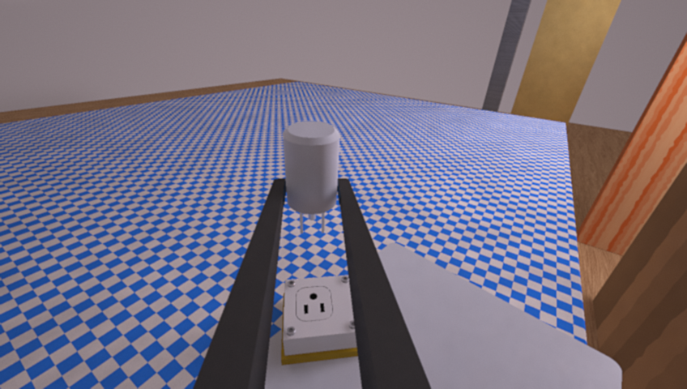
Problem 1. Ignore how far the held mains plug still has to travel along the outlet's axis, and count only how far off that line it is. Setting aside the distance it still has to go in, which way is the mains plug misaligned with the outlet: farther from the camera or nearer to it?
Nearer
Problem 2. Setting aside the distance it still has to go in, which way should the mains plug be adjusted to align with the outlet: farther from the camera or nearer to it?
Farther
